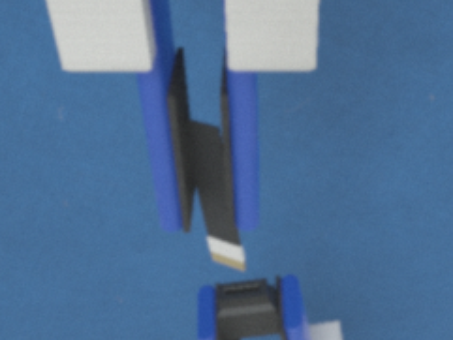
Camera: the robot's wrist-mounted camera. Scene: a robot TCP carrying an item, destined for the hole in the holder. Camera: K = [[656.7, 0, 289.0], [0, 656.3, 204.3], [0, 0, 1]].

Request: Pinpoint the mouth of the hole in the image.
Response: (242, 289)
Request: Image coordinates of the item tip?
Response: (229, 264)
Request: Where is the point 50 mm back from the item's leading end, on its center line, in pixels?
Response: (199, 125)
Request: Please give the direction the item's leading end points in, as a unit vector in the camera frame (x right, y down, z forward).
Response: [0.06, 0.68, 0.73]
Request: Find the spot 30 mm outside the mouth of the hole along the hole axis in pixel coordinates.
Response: (221, 231)
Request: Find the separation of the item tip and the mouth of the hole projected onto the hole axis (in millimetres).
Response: 18 mm
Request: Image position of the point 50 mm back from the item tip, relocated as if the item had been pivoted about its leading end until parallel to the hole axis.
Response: (184, 139)
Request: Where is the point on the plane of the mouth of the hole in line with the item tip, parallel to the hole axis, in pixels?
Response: (241, 296)
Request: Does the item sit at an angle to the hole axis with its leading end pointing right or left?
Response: left
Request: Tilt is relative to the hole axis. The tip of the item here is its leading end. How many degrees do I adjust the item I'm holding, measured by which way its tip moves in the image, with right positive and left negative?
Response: 5°
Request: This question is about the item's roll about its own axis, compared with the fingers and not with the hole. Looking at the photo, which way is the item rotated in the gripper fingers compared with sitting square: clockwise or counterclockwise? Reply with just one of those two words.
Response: clockwise
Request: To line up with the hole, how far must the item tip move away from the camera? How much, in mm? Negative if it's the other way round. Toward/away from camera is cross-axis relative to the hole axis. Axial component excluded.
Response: 2
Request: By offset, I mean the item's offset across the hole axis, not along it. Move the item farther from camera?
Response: Yes
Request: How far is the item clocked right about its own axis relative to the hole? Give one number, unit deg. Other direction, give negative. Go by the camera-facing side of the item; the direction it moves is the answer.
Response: -29
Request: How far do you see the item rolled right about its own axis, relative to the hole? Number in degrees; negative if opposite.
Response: -29
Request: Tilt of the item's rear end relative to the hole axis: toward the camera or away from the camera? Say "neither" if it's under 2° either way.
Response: away
